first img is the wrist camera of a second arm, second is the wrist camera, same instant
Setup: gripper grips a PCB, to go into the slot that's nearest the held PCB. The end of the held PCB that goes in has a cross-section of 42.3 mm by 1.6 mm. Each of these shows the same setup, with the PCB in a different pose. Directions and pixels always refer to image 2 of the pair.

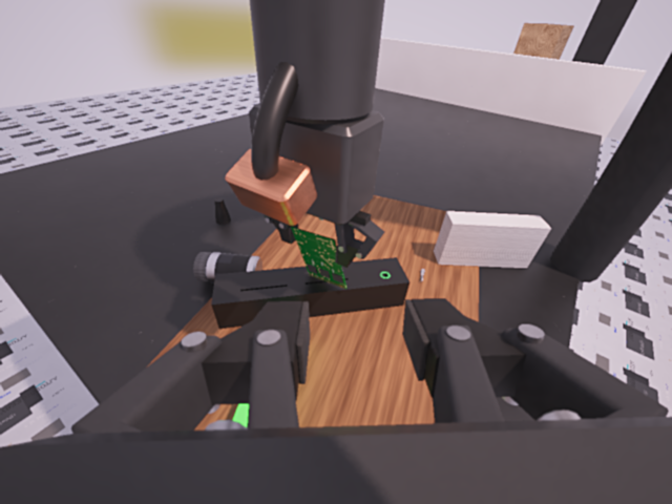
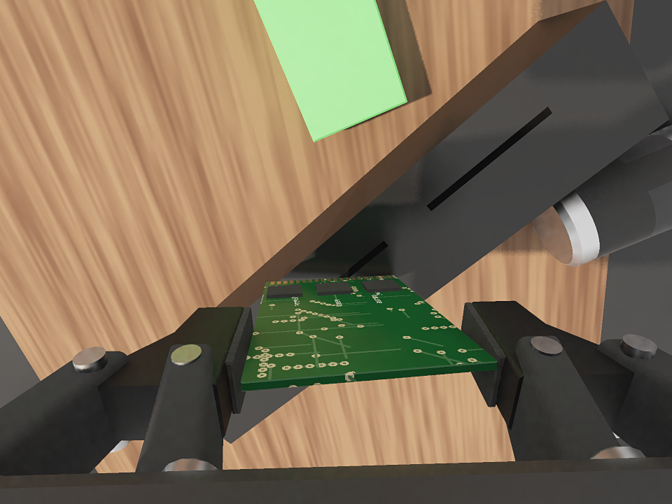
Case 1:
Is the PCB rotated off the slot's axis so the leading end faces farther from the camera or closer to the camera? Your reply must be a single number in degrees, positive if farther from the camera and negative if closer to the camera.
14
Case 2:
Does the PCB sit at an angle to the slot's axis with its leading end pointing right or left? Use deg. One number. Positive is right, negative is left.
-6
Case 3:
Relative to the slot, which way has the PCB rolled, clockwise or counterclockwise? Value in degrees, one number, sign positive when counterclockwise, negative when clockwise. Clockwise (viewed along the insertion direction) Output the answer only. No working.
-42
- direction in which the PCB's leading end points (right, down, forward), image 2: [-0.12, -0.16, 0.98]

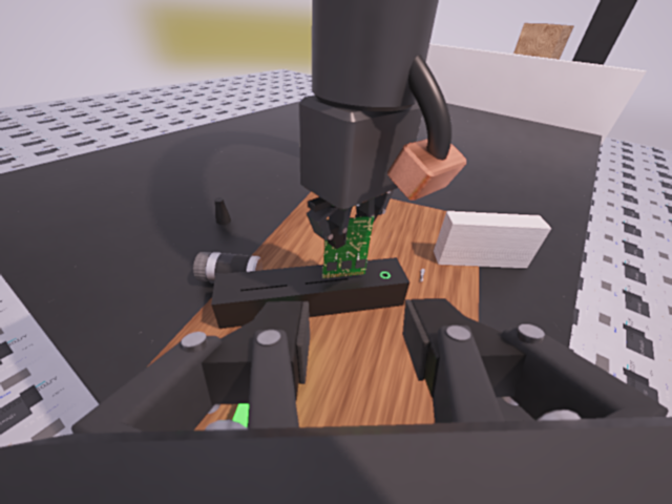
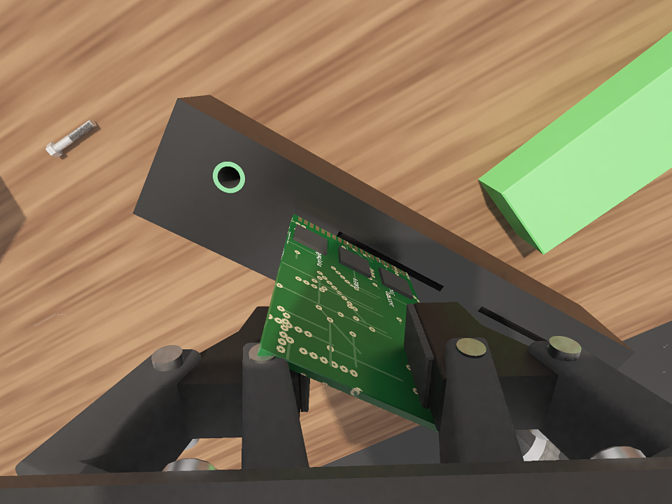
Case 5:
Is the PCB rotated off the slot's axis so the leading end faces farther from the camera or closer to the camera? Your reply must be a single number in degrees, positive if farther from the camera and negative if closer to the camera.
0
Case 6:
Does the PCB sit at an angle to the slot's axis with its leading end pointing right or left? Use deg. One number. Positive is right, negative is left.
1
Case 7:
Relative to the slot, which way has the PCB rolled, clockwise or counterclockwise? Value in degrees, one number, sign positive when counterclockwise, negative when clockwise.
0
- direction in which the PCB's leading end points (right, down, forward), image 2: [-0.02, -0.40, 0.92]

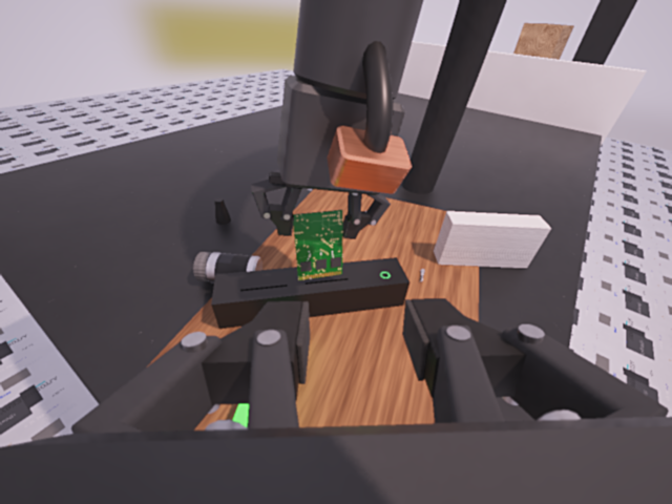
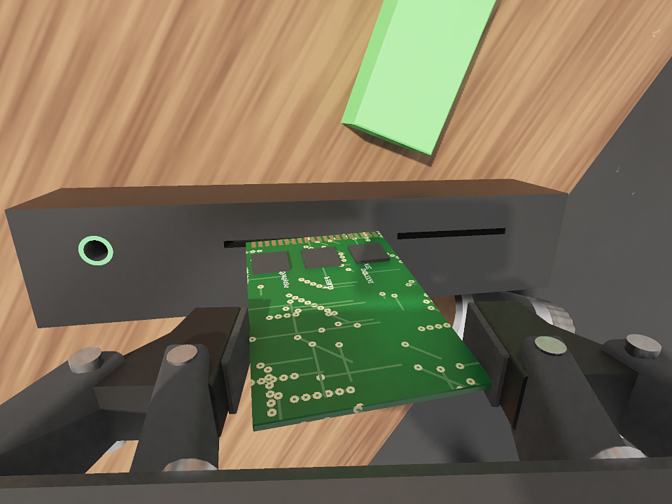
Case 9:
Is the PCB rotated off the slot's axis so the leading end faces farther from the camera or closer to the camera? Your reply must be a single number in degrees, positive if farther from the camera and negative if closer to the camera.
-8
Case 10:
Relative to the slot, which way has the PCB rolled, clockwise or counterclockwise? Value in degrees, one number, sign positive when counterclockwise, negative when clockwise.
2
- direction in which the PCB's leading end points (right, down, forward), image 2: [-0.22, -0.45, 0.86]

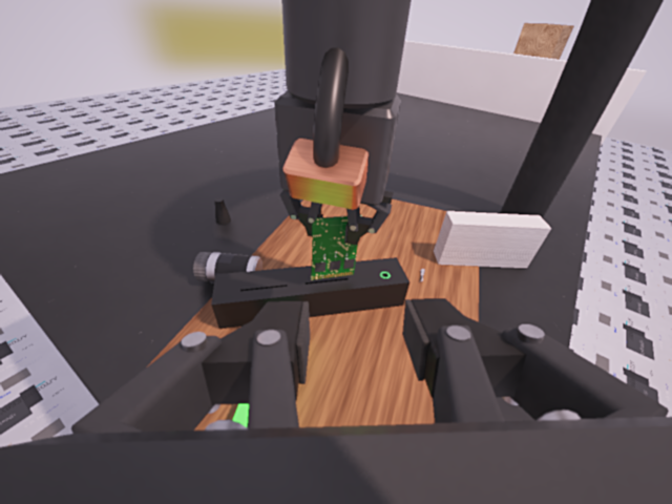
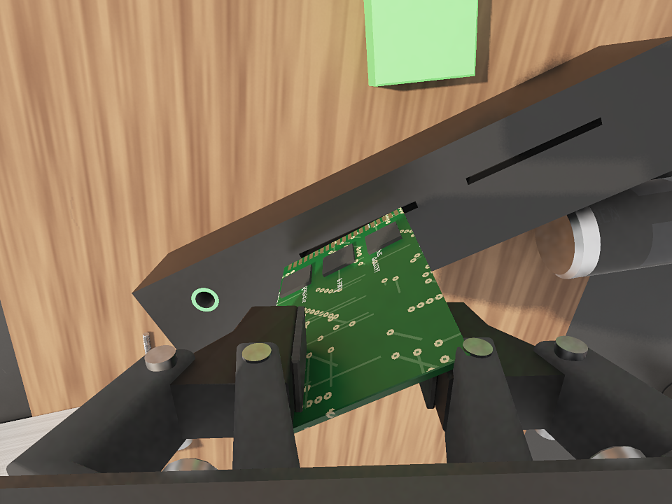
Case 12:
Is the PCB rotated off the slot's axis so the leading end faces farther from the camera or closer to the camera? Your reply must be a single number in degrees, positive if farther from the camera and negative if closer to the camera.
-3
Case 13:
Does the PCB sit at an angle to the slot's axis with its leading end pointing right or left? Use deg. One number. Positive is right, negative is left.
1
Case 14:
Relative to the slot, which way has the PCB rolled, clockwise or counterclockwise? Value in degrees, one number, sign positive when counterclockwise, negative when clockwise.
4
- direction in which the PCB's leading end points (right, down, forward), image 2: [-0.01, -0.45, 0.89]

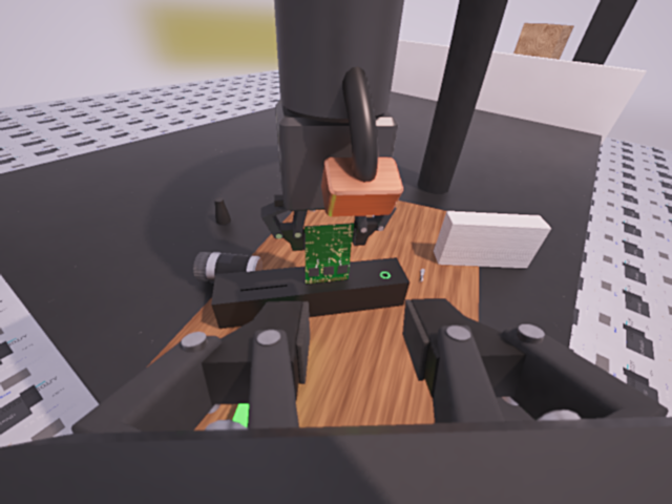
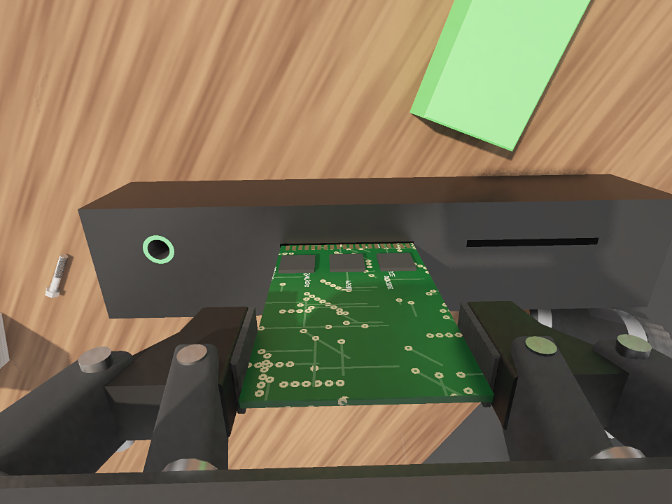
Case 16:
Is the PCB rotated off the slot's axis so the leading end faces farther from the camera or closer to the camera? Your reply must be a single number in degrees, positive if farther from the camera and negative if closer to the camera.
0
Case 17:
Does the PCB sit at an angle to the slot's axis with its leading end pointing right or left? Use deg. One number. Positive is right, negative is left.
0
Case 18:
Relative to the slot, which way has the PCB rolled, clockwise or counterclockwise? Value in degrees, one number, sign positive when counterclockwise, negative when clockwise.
0
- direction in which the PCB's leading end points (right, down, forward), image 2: [-0.02, -0.40, 0.92]

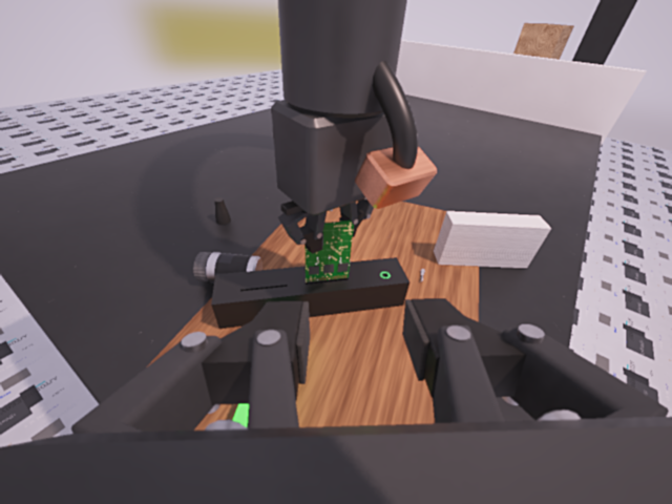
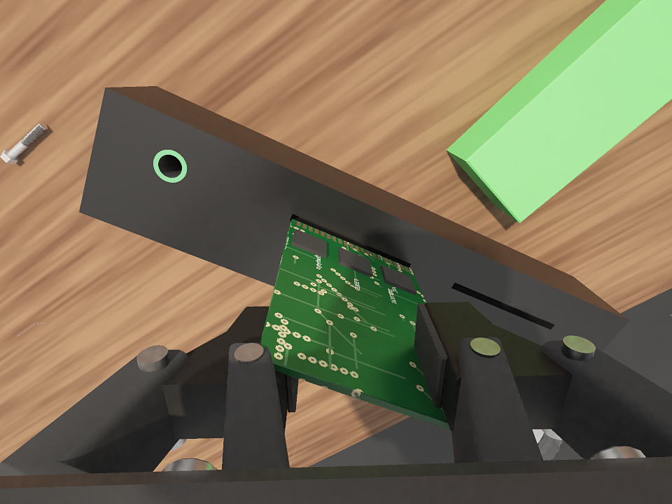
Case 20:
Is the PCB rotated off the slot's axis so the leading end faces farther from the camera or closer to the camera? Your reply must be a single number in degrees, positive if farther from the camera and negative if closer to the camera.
0
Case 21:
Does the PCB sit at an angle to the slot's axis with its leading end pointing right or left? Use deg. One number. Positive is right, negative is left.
0
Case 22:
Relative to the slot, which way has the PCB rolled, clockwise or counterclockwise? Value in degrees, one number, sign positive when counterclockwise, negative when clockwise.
0
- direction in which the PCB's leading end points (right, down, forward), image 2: [-0.02, -0.40, 0.92]
